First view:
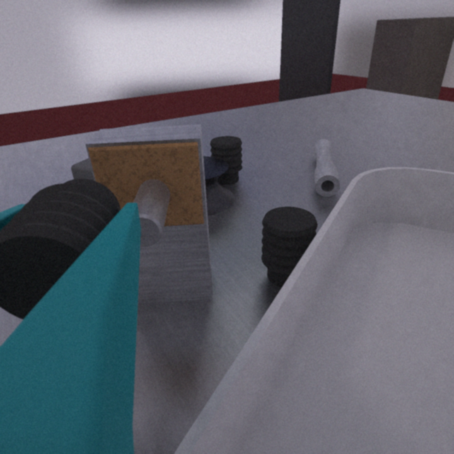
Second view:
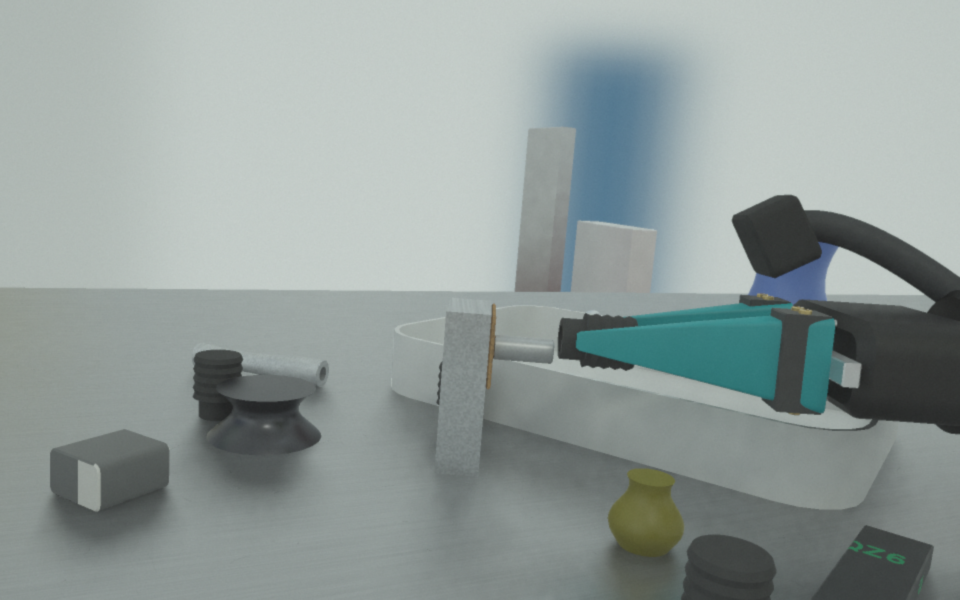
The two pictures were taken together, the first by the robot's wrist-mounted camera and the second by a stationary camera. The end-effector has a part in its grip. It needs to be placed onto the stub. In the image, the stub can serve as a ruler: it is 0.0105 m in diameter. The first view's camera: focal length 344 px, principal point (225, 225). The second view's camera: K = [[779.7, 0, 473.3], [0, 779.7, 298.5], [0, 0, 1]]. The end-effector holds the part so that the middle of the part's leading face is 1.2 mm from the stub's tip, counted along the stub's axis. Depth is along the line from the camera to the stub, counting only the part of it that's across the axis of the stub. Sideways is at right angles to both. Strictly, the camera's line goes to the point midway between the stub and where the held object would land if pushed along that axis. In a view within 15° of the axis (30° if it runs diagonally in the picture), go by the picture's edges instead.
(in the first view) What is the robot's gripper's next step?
Move the part 15.3 mm to the right and 0.8 mm further from the camera. Then push it straight on.
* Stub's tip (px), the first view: (142, 232)
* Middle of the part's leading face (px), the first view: (87, 208)
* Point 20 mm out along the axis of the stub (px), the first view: (128, 278)
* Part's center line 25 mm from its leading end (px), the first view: (52, 267)
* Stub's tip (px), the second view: (553, 351)
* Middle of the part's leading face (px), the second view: (560, 338)
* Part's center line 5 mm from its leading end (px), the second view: (572, 339)
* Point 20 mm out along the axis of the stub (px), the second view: (599, 355)
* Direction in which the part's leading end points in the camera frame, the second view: [-1.00, -0.08, -0.01]
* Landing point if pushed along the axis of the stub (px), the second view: (557, 337)
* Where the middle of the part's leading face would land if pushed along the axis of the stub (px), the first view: (88, 206)

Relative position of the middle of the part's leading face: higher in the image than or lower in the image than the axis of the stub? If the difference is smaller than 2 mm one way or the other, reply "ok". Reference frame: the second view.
Higher

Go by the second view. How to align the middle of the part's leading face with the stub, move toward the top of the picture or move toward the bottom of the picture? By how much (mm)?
Down, 5.9 mm
